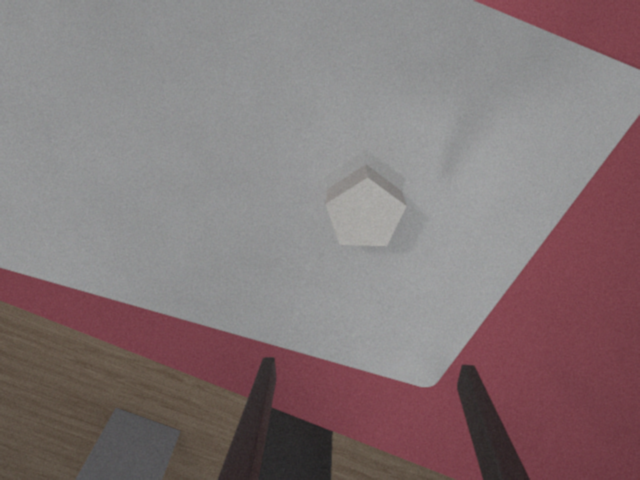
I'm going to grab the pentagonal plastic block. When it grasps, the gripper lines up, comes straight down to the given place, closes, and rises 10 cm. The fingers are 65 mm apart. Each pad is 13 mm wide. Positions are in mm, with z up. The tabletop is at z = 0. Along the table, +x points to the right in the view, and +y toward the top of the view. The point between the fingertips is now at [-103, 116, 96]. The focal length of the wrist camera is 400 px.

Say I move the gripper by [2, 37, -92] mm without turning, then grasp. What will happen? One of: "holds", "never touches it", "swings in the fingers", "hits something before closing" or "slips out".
slips out
